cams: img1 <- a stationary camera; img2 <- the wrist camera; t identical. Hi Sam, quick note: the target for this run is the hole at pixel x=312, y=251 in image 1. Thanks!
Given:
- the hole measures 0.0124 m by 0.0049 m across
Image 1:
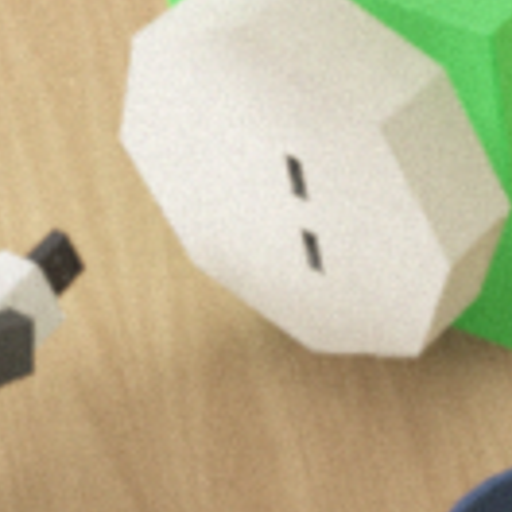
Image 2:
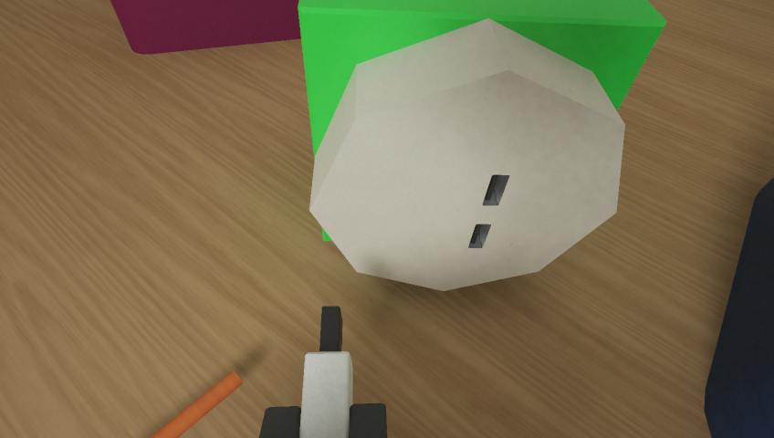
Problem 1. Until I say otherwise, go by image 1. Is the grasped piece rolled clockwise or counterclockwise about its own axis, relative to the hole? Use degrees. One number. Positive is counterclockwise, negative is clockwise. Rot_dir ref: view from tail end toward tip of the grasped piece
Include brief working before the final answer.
Across its tip, its midline runs from (63, 244) to (78, 250)
Matched to the hole, that would run from (62, 244) to (78, 250)
So it's rolled about 2° counterclockwise
So: 2
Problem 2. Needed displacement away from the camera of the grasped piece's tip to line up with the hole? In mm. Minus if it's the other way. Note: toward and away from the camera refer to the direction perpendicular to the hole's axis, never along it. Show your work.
Image 1: tip at (70, 247), hole at (312, 251)
Image 2: tip at (332, 313), hole at (479, 236)
Let g be the gap along the axis, d the offset away from image 1's camera, and s the offset downward in image 1
s ≈ -34.5 mm
In image 1 it looks 38.2 mm out along the axis: 0.84 g + 0.54 d + 0.02 s = 38.2
In image 2 it looks -41.0 mm across the axis (right is positive): -0.89 d + 0.45 s = -41.0
Solving: g = 27.9 mm, d = 28.6 mm
So: -28.6
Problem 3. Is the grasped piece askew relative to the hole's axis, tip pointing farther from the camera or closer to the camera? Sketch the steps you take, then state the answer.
Tip at (70, 247)
10 mm back along its center line: (41, 278)
If it were straight, that would be at (39, 273)
The difference has a component of 2.4 px farther from the camera
At about 2.15 px/mm, that's 2.4 / 2.15 = 1.1 mm
Its tail end leans asin(1.1 / 10) = 6° that way, so its tip points closer to the camera
So: closer
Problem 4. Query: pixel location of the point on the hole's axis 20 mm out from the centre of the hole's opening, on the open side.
(255, 302)
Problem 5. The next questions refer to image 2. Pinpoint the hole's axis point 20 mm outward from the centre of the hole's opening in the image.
(491, 291)
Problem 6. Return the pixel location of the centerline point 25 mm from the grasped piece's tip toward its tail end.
(328, 417)
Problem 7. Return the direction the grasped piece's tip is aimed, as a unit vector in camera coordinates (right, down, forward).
[-0.03, -0.86, 0.51]
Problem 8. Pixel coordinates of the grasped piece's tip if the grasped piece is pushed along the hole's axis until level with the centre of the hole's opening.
(337, 229)
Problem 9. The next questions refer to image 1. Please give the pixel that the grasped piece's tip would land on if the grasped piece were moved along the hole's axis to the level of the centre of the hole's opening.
(155, 179)
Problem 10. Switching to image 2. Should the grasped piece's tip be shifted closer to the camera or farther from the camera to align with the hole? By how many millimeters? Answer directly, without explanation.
farther, 9.5 mm
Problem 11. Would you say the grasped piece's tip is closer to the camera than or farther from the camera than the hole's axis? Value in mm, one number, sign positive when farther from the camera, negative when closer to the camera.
-9.5
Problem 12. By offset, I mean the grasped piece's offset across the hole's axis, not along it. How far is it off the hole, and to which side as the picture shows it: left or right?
43.7 mm to the left
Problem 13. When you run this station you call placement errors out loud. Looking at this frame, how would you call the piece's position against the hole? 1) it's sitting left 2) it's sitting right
1
